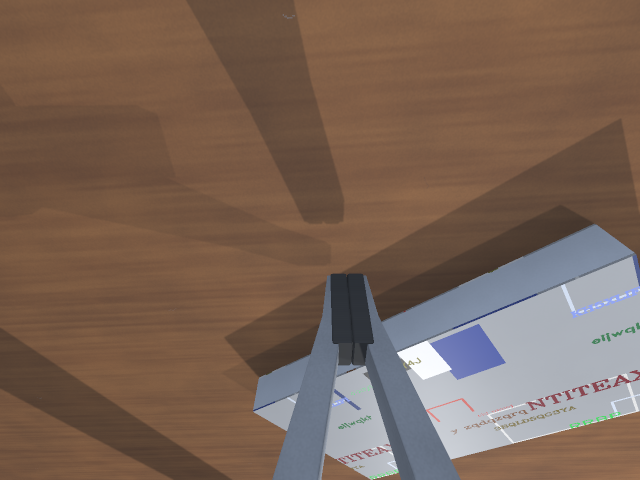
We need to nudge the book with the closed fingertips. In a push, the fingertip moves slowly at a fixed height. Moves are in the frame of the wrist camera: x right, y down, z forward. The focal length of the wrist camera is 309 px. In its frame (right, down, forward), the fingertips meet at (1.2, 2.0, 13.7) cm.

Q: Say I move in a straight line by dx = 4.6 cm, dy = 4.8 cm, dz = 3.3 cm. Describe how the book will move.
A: It slides along with almost no turn.

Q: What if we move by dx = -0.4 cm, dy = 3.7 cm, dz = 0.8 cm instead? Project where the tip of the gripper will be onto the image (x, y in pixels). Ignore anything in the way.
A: (335, 361)
